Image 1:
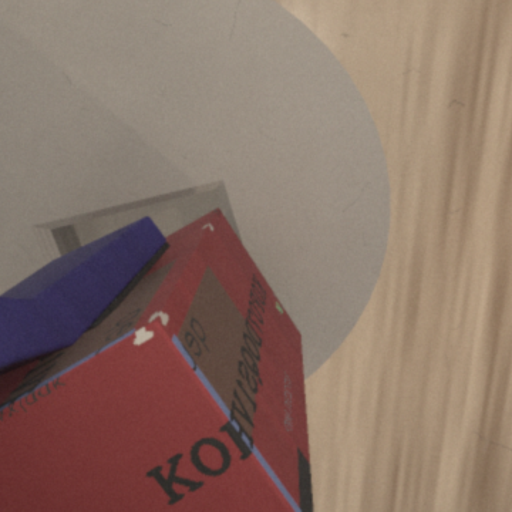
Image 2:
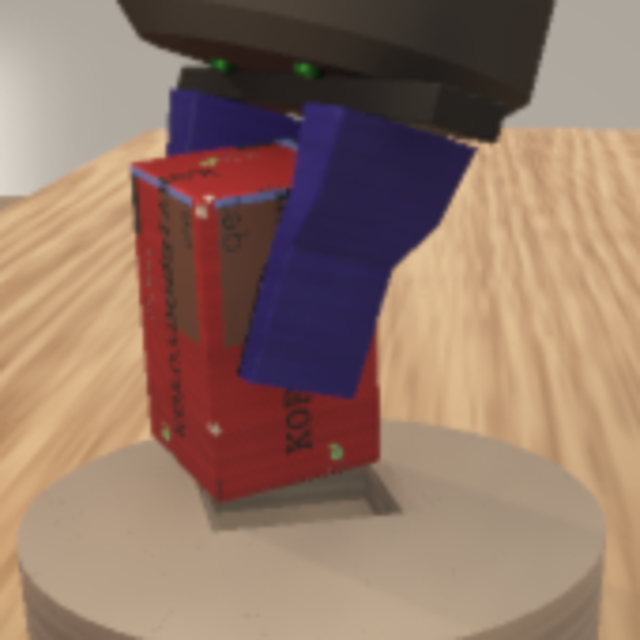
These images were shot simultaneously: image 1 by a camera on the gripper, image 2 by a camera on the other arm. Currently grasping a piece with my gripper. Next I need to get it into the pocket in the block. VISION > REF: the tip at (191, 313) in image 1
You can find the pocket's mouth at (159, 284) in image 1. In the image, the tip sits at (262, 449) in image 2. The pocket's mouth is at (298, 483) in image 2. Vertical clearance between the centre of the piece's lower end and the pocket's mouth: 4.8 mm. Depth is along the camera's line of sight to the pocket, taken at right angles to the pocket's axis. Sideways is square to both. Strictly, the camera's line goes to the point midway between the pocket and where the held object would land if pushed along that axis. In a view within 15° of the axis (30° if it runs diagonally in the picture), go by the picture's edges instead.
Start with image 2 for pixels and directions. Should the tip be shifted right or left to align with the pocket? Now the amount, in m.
0.0062 m right
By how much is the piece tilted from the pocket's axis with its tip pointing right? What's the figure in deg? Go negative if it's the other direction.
+1
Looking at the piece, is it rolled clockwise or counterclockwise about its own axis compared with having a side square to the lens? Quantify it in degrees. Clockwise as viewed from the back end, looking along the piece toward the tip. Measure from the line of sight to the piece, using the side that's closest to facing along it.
24 degrees counterclockwise
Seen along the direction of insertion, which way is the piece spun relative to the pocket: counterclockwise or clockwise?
It's spun counterclockwise.
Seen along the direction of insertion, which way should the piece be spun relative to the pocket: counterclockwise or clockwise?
It should be spun clockwise.
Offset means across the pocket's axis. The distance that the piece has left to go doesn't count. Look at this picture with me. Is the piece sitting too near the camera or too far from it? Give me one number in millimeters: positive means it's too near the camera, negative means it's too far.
-4.6 mm
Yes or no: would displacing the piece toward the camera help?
Yes
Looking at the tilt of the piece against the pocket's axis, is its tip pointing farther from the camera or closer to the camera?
farther
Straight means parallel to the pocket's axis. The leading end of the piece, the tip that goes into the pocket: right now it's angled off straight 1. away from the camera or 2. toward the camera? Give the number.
1
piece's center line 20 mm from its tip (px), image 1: (169, 365)
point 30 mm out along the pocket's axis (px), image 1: (111, 376)
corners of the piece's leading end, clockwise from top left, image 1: (72, 291), (218, 209), (298, 332), (164, 413)
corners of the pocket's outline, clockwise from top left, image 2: (199, 459), (364, 445), (407, 508), (221, 526)
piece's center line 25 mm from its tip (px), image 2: (255, 317)
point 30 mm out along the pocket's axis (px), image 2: (294, 317)
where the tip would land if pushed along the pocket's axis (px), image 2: (263, 474)
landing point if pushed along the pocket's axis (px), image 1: (195, 301)
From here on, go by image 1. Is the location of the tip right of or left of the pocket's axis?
right
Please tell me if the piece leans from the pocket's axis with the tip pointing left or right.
right
